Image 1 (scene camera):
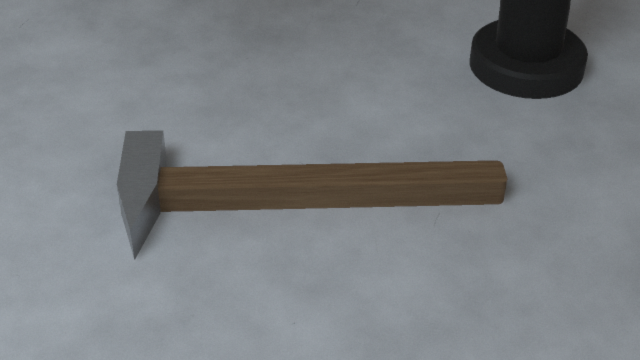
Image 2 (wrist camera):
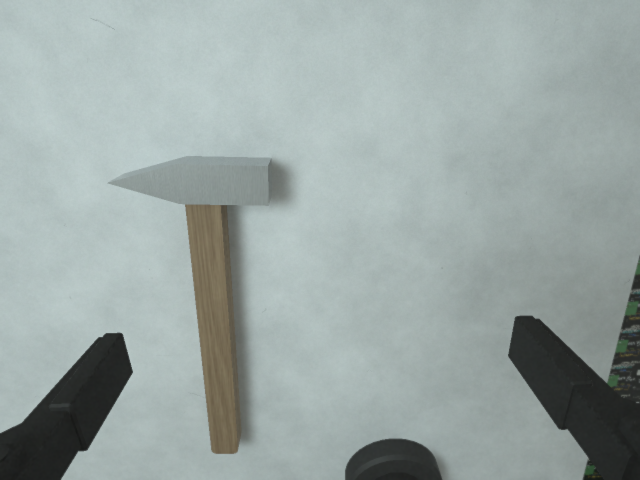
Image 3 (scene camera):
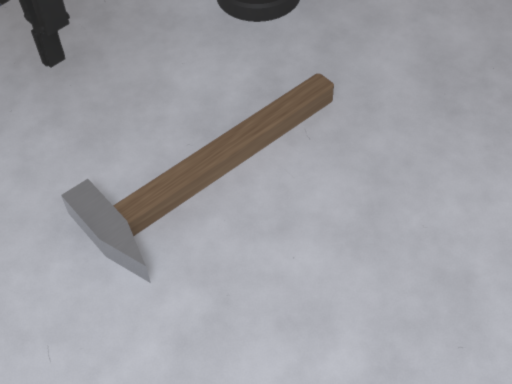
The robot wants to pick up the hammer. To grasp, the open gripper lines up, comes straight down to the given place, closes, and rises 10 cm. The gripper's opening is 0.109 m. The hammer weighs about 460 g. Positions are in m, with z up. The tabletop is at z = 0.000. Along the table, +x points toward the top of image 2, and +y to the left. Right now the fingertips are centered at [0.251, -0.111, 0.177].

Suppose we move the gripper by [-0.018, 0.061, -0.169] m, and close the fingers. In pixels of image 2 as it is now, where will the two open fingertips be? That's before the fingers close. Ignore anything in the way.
[145, 216] and [304, 209]

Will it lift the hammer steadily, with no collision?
Yes.
